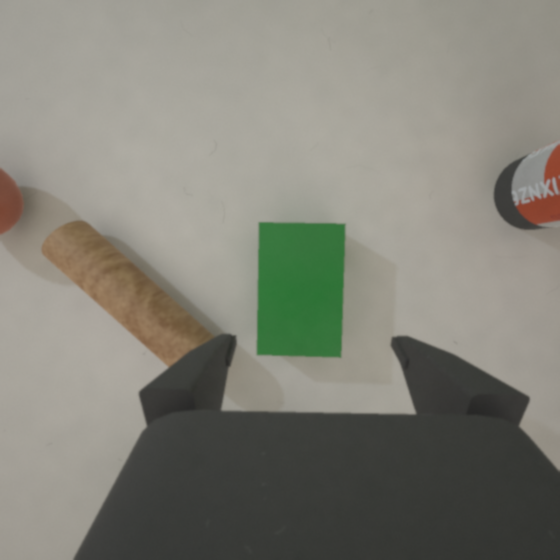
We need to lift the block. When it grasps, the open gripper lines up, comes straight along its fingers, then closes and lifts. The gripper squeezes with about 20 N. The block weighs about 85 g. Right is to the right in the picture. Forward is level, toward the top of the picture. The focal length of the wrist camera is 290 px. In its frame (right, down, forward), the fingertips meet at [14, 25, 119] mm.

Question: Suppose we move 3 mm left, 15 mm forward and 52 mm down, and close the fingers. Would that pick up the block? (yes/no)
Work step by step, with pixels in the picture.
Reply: Open fingertips: [248, 290] and [355, 291]
Their height above the table: 16 mm
Way in: clear.
The fingers overlap it by 13 mm from their tips.
Width at the pads: 46 mm
Once gripped, the pads press on it head-on.
Weight: about 85 g
Center of mass: [299, 288]
The pads can hold that.
Answer: yes

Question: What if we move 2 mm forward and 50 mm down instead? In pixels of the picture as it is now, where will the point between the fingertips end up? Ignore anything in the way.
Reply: [306, 314]

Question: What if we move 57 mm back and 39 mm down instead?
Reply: [306, 423]

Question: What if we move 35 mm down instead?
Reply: [307, 322]

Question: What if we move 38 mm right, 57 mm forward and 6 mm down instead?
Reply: [404, 202]

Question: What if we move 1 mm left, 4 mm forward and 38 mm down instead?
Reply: [305, 315]

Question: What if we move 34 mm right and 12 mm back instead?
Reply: [396, 368]

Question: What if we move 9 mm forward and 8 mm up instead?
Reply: [315, 320]

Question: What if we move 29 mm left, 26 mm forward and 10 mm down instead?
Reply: [245, 276]
